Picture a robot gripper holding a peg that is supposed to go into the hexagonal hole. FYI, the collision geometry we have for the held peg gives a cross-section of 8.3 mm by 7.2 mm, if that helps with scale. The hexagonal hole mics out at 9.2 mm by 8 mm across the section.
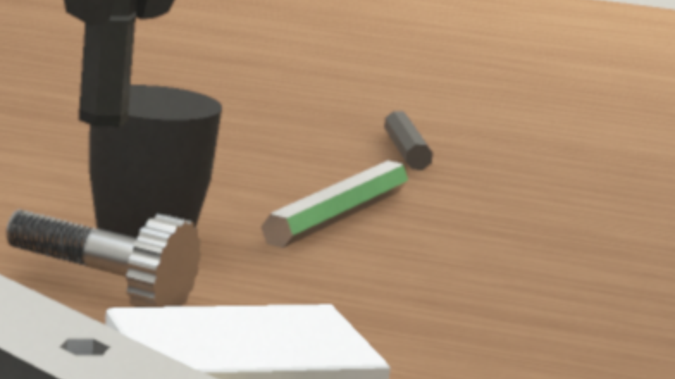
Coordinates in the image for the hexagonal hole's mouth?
(84,347)
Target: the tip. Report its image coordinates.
(102,120)
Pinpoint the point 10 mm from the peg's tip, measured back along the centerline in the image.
(107,60)
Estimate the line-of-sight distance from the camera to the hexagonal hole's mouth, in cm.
32.8 cm
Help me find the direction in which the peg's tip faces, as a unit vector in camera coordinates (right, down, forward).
[-0.07, 0.90, 0.42]
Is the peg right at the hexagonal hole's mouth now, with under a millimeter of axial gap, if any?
no
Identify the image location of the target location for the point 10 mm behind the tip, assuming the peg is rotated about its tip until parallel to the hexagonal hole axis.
(107,60)
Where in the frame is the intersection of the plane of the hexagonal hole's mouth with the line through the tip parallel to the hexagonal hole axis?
(85,346)
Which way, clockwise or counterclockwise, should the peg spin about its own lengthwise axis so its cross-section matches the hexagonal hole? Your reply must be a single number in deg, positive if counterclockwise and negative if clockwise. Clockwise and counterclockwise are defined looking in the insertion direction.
0
